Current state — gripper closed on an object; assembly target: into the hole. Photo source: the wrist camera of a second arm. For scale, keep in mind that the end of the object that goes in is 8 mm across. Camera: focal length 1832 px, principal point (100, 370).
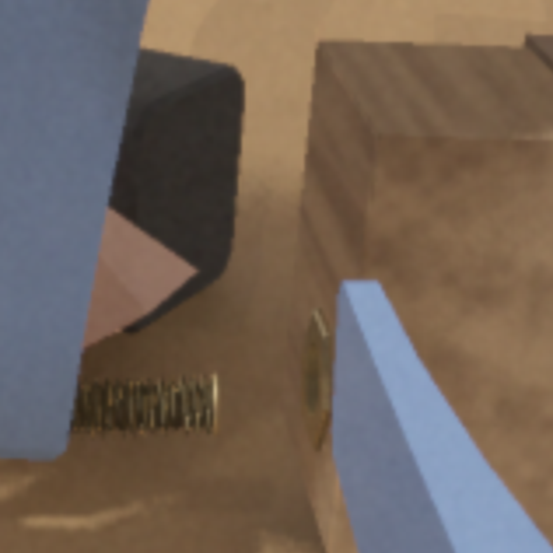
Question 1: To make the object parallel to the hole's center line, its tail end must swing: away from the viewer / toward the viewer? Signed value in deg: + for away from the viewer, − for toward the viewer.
-5

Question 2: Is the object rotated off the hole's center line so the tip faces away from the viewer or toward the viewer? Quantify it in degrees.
toward, 5 degrees

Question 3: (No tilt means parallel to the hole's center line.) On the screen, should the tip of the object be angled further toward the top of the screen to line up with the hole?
No

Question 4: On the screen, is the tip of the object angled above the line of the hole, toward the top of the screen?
Yes

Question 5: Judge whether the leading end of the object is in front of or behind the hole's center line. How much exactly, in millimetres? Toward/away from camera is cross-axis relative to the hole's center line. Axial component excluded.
Unclear from this view: somewhere between 7 mm in front and 3 mm behind. A closer look or another angle would help.
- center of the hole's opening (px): (312, 378)
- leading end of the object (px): (217, 404)
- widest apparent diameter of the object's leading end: 63 px
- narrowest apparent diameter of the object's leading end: 3 px
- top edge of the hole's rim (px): (313, 341)
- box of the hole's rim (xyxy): [305, 341, 319, 416]
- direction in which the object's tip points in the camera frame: [1.00, -0.02, -0.01]
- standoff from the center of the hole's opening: 12 mm
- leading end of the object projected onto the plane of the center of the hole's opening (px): (316, 406)
